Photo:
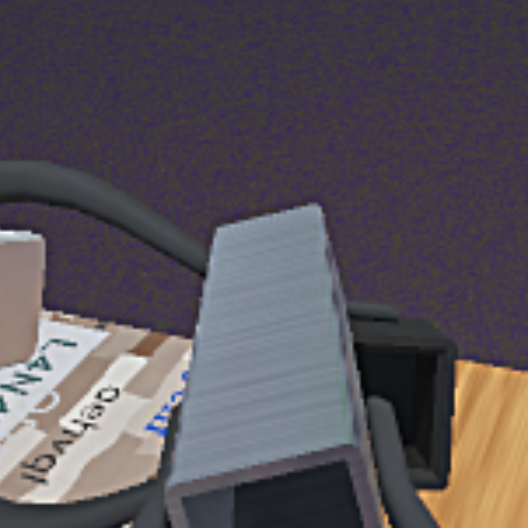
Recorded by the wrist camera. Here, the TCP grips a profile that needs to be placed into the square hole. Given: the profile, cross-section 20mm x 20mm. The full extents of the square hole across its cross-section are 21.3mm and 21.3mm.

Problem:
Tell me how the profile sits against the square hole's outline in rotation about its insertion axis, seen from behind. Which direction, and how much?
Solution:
Counterclockwise, 19.0 degrees
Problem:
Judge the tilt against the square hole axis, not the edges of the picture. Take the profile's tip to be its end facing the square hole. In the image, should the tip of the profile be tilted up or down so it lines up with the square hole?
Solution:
down
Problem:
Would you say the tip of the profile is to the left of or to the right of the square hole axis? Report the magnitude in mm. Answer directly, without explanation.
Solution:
19 mm left
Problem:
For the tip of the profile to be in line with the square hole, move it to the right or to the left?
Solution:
right
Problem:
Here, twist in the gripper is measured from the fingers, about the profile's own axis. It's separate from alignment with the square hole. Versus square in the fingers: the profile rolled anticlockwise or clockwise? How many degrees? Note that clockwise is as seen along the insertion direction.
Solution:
13.4° anticlockwise
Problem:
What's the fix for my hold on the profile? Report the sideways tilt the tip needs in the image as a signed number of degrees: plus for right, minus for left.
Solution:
-2.9°
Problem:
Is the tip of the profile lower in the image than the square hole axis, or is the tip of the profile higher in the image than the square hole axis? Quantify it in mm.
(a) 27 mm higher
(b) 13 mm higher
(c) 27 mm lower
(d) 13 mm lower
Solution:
a
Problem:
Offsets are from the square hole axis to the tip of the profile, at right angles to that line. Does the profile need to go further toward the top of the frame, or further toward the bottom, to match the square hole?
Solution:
Further toward the bottom
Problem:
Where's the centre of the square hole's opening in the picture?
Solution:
(379, 411)
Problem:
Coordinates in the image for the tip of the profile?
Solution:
(279, 266)
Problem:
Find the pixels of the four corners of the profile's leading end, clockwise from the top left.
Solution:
(212, 228), (319, 202), (345, 303), (240, 328)
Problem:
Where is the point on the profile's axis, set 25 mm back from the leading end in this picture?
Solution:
(280, 326)
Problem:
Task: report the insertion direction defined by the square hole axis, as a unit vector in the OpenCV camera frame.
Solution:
[-0.06, 0.06, 1.00]
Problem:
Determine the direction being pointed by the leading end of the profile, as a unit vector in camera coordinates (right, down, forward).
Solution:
[-0.01, -0.20, 0.98]
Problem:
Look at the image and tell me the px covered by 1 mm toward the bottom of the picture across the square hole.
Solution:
5.5
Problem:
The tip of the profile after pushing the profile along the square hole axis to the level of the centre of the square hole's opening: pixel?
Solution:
(278, 264)
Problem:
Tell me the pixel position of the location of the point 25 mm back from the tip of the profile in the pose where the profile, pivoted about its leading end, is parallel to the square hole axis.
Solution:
(288, 283)
